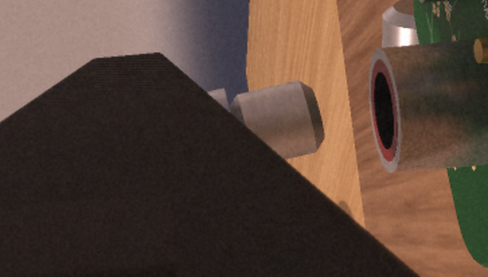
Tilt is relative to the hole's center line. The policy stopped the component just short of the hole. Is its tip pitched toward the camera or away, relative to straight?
Its tip is pitched toward the camera.
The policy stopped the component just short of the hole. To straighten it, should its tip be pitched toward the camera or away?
Its tip should be pitched away from the camera.
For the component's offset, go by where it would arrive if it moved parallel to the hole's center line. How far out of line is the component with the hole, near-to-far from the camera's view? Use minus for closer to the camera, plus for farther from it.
-1.5 mm
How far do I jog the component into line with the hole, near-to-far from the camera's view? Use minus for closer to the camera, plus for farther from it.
+1.5 mm
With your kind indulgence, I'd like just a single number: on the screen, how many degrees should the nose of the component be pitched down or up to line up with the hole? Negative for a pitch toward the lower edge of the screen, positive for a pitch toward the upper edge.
-8°
